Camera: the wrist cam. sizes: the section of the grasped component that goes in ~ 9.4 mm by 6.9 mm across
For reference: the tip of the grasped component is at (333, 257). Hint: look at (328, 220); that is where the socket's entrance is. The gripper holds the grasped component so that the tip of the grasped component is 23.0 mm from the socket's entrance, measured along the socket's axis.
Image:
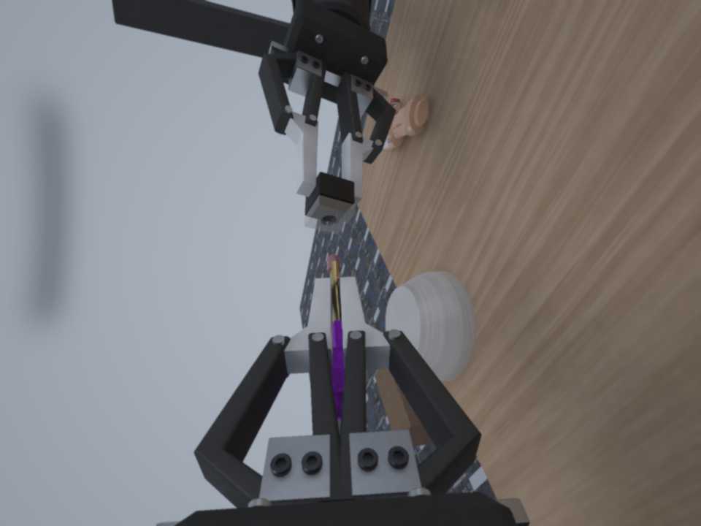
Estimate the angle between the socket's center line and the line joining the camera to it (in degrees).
57

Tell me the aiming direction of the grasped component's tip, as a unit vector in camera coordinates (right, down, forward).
[-0.09, -0.88, 0.47]

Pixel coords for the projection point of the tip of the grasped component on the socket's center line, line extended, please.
(328, 256)

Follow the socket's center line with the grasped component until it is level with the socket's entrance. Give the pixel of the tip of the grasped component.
(333, 221)

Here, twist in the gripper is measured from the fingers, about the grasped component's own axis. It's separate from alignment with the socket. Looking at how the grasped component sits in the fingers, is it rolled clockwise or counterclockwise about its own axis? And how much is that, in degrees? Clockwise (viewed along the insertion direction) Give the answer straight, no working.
9° clockwise

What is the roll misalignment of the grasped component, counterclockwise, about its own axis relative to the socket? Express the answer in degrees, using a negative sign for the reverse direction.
17

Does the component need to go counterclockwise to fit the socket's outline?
No

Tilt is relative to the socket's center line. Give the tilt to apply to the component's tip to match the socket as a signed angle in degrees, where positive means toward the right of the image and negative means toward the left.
+4°
